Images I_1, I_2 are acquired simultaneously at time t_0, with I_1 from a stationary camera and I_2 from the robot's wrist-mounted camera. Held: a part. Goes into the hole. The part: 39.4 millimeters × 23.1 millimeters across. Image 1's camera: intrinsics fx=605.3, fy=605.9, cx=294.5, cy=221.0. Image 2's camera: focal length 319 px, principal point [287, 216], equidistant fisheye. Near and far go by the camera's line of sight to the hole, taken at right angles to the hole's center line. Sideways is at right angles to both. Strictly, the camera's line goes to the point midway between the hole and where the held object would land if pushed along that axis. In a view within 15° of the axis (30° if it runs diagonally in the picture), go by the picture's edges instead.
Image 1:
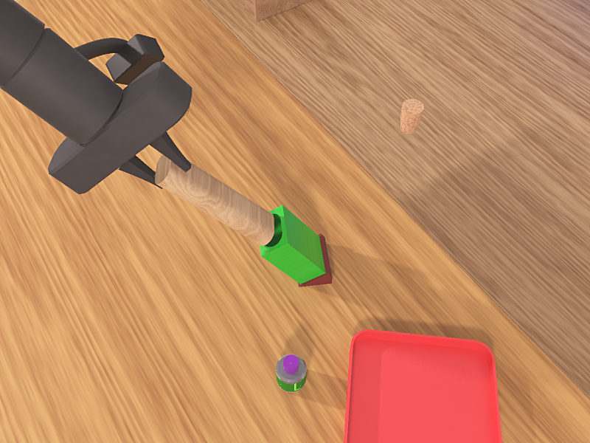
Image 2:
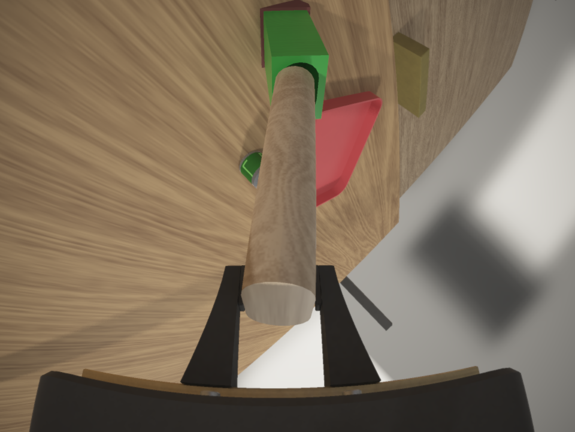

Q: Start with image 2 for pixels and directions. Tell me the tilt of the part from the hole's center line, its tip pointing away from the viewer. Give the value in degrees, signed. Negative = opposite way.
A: 7

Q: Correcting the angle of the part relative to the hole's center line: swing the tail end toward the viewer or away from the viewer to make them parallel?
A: Away

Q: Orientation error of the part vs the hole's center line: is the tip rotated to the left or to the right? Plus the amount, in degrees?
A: Right, 9°

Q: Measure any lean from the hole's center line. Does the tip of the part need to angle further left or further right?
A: Further left

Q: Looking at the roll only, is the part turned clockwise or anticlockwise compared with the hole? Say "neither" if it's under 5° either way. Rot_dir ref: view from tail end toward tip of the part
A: neither

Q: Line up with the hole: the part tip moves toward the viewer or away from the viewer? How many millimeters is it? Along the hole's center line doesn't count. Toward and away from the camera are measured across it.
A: Away, 0.9 mm
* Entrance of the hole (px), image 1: [271, 230]
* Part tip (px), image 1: [266, 229]
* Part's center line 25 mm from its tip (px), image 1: [248, 218]
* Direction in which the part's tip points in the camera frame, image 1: [0.69, 0.44, 0.58]
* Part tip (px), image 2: [294, 95]
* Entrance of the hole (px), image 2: [298, 90]
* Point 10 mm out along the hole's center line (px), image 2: [301, 99]
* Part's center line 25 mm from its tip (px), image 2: [292, 118]
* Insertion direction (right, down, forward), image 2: [-0.12, -0.84, 0.53]
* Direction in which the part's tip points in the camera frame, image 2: [0.05, -0.79, 0.61]
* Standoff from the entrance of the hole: 5.3 mm
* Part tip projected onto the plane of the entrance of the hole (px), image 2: [292, 90]
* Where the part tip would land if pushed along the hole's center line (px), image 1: [269, 231]

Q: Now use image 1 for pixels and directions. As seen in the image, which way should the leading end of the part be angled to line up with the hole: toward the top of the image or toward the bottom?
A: bottom

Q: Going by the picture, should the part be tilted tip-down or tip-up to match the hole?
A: tip-down

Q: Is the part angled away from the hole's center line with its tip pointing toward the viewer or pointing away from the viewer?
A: Toward

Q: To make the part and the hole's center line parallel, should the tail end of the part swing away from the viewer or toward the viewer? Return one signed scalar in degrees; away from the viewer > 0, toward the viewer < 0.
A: -10
